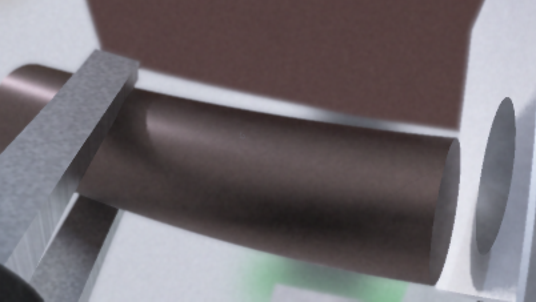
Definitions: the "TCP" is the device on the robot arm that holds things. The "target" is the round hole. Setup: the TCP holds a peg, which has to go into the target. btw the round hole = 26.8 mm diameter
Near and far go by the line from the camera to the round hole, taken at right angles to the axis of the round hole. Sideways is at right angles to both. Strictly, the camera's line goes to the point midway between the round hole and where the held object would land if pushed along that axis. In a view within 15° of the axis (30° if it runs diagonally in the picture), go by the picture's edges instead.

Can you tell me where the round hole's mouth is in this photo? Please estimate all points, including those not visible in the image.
[494, 176]
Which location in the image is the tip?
[446, 211]
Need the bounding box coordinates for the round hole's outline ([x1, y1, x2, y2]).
[475, 97, 515, 255]
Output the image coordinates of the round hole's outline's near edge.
[512, 174]
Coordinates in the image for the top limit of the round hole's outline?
[505, 97]
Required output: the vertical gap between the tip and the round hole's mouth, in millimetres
6 mm
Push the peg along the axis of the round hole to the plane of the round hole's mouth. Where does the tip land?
[483, 216]
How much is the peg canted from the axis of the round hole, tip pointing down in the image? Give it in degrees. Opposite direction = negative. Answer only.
-1.2
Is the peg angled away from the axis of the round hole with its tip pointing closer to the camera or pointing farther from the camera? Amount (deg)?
closer, 14.8°
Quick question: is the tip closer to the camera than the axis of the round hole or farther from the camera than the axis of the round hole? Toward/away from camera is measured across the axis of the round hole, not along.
farther
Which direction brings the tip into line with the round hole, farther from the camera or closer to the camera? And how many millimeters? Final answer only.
closer, 4 mm
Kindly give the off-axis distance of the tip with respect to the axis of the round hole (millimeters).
8 mm
